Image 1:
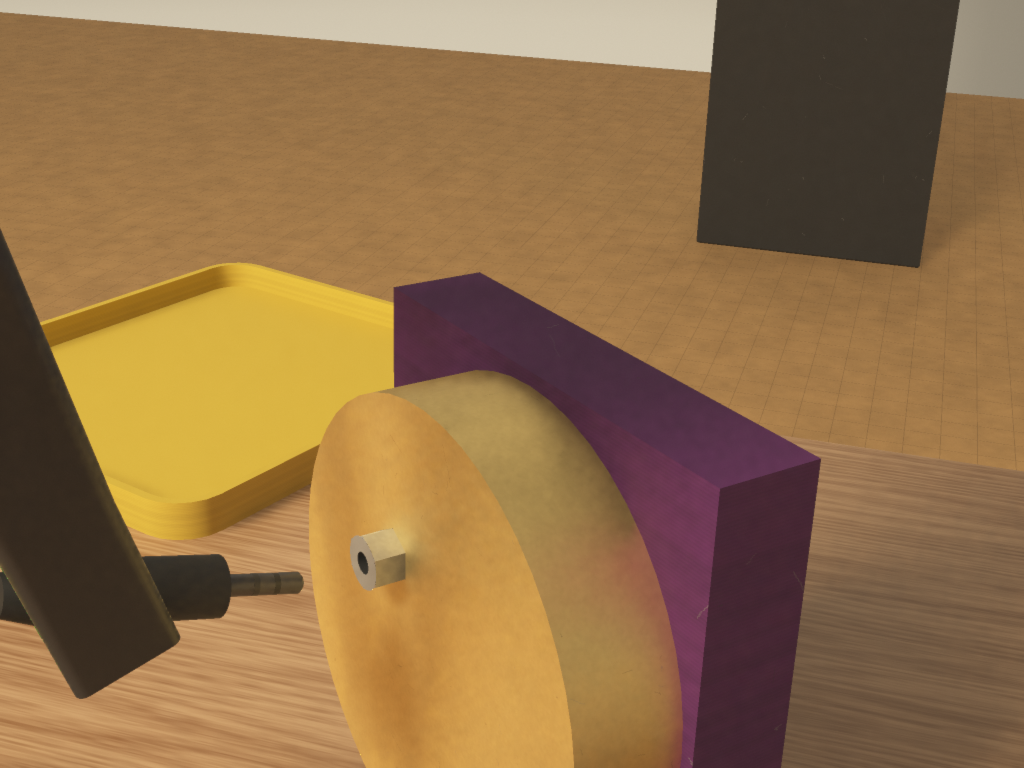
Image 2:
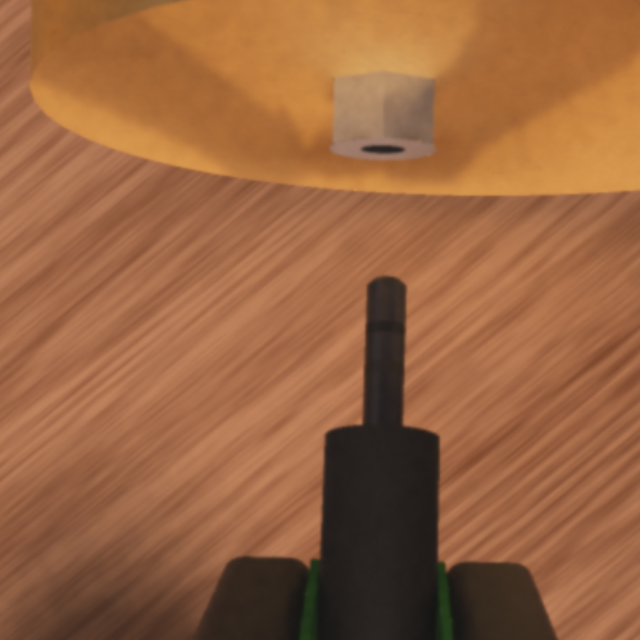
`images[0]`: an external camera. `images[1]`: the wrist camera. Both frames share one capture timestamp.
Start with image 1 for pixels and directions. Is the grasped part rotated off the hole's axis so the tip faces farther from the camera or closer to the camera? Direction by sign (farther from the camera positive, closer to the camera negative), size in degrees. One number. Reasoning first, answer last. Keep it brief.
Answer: If it were straight, the grasped part would be seen about 70° from end-on
It's seen about 63° from end-on
Its tail end leans 70 - 63 = 7° closer to the camera, so its tip points farther from the camera
Answer: +7
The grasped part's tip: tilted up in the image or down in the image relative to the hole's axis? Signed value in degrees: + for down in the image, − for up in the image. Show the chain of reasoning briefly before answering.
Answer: Tip at (300, 582)
30 mm back along its center line: (115, 590)
If it were straight, that would be at (114, 635)
The difference has a component of 42.3 px up in the image
At about 6.81 px/mm, that's 42.3 / 6.81 = 6.2 mm
Its tail end leans asin(6.2 / 30) = 12° that way, so its tip points down in the image
Answer: +12
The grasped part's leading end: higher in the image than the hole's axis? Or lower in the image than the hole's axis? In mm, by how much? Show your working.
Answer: Tip at (300, 582), hole at (363, 563)
Gap along the axis ≈ 11.5 mm
Pushed straight in, it lands at (364, 564)
Its miss has a component of 1.5 px down in the image
Scale that way ≈ 6.16 px/mm
Offset = 1.5 / 6.16 = 0.2 mm
Answer: 0.2 mm lower
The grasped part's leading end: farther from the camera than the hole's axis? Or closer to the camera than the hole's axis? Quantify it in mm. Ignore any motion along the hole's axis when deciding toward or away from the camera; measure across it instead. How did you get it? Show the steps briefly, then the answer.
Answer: Image 1: tip at (300, 582), hole at (363, 563)
Image 2: tip at (386, 280), hole at (382, 149)
Let g be the gap along the axis, d the offset away from image 1's camera, and s the offset downward in image 1
s ≈ 0.2 mm
In image 1 it looks 10.4 mm out along the axis: 0.92 g + 0.39 d = 10.4
In image 2 it looks 0.6 mm across the axis (right is positive): -0.83 d + 0.55 s = 0.6
Solving: g = 11.6 mm, d = -0.6 mm
Answer: 0.6 mm closer
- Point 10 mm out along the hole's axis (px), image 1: (307, 578)
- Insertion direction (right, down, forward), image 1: [0.84, -0.19, 0.51]
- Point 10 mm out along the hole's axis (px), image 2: (380, 263)
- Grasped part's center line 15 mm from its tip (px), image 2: (382, 448)
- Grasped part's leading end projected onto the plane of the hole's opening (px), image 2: (389, 148)
